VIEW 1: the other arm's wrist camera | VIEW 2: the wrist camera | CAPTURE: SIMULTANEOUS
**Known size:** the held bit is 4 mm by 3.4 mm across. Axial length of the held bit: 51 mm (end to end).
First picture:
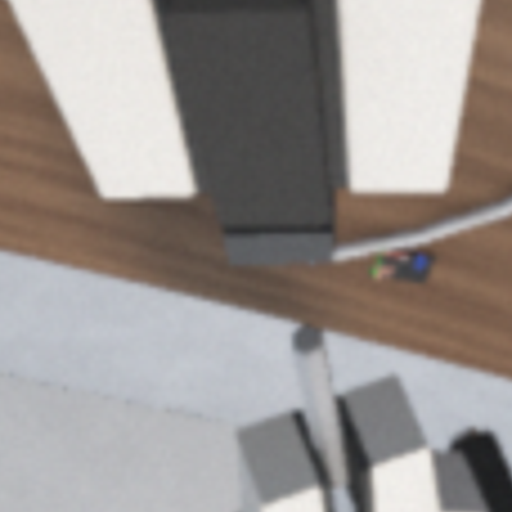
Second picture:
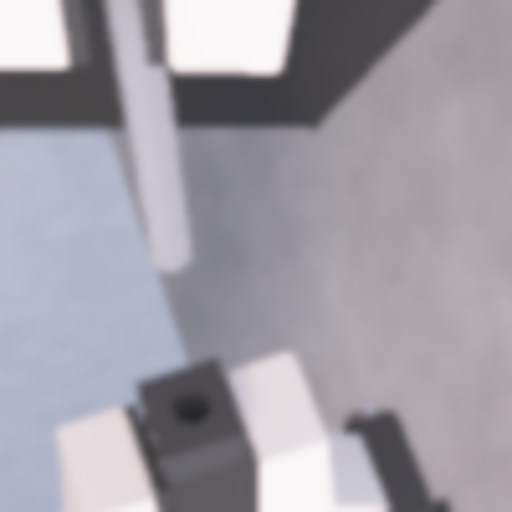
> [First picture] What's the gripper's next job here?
It's lined up and straight, so push it straight in.

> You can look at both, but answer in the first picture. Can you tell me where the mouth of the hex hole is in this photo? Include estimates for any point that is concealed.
(284, 214)

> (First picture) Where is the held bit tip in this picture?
(307, 339)

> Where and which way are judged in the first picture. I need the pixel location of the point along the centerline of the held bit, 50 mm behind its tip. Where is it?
(335, 474)

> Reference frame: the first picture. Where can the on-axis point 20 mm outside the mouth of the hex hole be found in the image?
(300, 305)

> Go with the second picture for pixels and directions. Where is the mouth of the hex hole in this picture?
(191, 407)

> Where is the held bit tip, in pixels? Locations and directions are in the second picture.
(169, 256)

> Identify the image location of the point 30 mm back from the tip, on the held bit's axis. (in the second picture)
(136, 37)

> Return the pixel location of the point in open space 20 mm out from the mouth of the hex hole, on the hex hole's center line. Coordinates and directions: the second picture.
(177, 308)

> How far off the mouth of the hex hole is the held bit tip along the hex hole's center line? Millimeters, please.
29.1 mm

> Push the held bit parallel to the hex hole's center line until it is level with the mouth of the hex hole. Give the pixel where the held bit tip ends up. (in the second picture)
(190, 407)

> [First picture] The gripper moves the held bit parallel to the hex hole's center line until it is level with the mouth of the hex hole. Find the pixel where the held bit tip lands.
(284, 214)
